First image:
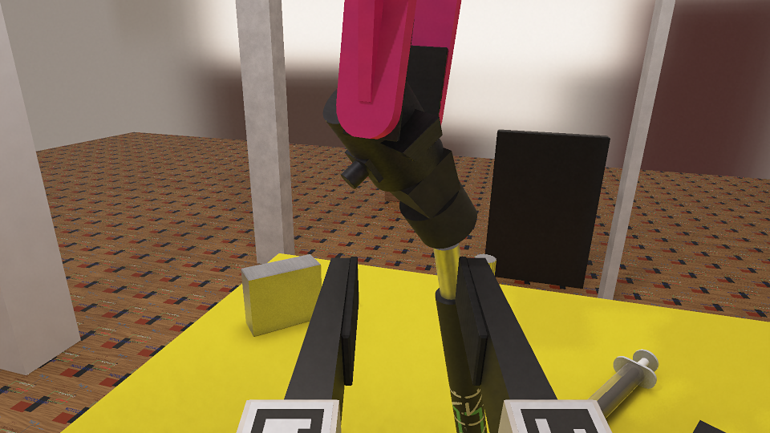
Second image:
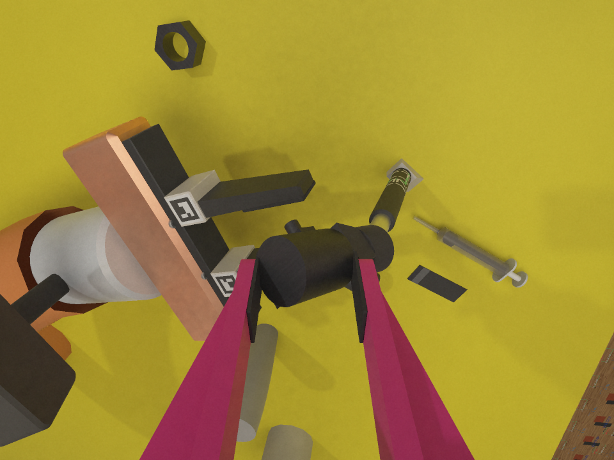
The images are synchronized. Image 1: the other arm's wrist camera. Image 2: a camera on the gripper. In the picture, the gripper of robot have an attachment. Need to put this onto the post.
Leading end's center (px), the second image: [372, 248]
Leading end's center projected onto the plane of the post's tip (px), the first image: [450, 242]
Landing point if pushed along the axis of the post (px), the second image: [375, 241]
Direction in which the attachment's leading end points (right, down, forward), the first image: [0.48, 0.61, 0.62]
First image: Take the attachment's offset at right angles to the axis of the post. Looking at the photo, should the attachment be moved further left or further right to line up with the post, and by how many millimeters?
Further left, 1.5 mm
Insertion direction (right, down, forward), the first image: [0.18, 0.89, 0.43]
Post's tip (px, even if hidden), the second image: [374, 238]
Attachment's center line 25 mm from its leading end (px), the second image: [337, 257]
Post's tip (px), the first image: [445, 243]
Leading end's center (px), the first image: [447, 223]
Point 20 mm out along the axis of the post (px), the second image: [365, 259]
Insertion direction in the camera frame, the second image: [0.34, -0.39, 0.86]
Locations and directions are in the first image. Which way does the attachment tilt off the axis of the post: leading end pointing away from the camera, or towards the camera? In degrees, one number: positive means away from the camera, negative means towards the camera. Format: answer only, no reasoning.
19.3
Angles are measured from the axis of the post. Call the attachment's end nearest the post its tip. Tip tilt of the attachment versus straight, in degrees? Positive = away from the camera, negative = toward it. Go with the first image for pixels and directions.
+19.3°
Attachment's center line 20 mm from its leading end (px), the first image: [421, 184]
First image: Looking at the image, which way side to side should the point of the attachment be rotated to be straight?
Left
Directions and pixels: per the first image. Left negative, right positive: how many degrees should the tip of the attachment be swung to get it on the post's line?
-18.4°
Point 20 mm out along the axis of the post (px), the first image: [438, 189]
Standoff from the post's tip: 7.2 mm
